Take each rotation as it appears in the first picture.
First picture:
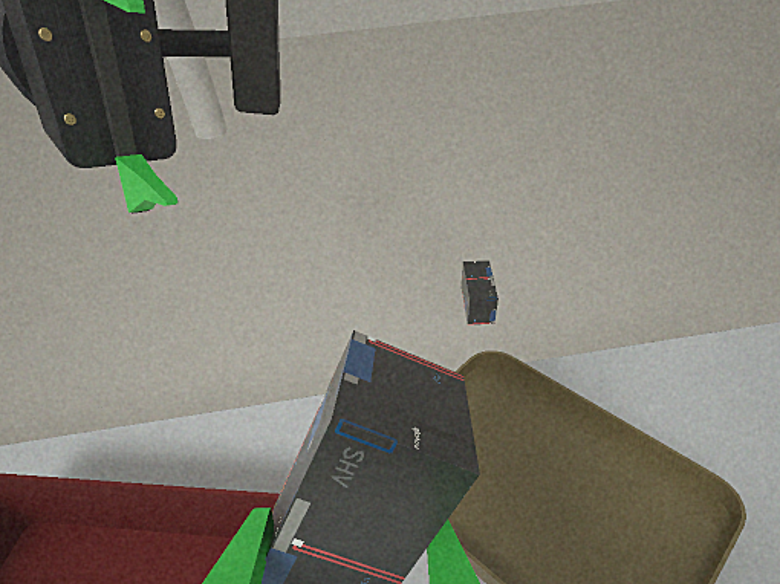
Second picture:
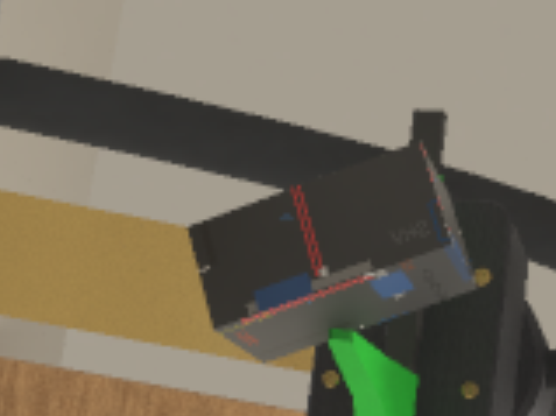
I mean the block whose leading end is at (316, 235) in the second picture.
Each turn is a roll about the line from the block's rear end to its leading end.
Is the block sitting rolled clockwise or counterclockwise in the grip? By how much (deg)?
24° clockwise
